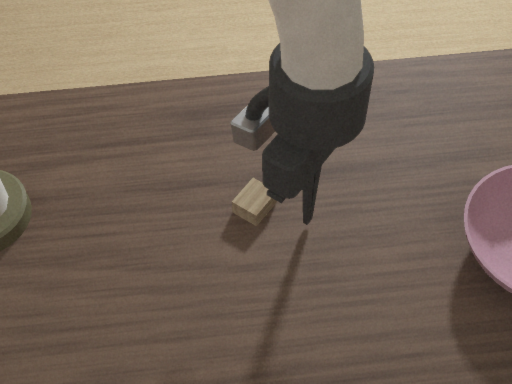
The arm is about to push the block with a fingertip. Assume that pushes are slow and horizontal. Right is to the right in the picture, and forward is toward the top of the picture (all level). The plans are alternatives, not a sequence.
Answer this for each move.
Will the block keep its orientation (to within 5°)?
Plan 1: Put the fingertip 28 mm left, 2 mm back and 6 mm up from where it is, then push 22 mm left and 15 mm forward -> No.
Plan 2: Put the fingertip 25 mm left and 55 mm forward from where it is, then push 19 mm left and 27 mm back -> Yes.
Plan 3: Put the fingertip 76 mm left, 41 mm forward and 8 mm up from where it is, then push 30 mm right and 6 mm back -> No.
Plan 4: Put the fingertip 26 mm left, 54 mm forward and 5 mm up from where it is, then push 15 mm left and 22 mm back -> Yes.
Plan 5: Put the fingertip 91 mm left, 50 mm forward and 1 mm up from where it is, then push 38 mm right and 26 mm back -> Yes.
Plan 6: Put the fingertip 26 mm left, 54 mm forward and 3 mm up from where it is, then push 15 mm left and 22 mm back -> Yes.
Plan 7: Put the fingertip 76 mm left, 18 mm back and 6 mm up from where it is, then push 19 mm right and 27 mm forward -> Yes.
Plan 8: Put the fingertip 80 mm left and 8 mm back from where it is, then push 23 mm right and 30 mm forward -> No.
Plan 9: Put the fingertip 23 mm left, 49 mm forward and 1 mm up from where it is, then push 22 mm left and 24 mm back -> Yes.
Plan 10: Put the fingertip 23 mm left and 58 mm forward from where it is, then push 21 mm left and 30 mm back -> Yes.
